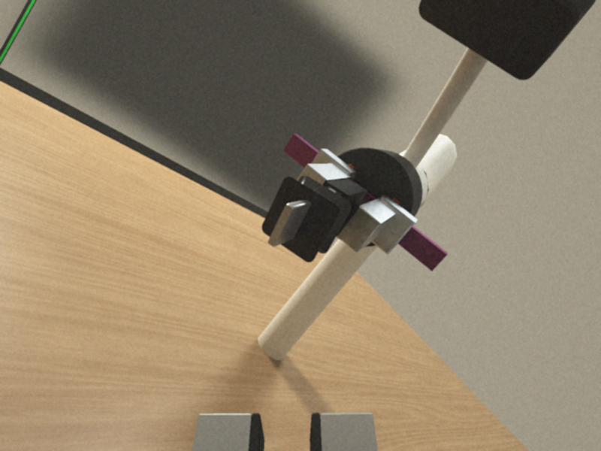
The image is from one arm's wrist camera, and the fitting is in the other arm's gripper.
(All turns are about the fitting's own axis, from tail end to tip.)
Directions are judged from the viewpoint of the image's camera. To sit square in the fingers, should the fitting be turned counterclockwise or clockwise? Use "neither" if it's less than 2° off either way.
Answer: clockwise

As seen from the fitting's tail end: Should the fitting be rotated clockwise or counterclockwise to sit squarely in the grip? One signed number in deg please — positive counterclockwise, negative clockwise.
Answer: 8

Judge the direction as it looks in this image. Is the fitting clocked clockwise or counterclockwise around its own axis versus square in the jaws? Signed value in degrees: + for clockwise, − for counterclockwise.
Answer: -8

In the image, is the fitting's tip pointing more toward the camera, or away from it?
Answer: toward

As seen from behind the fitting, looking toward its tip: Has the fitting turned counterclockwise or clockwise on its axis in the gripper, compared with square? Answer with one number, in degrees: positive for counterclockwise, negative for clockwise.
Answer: -8
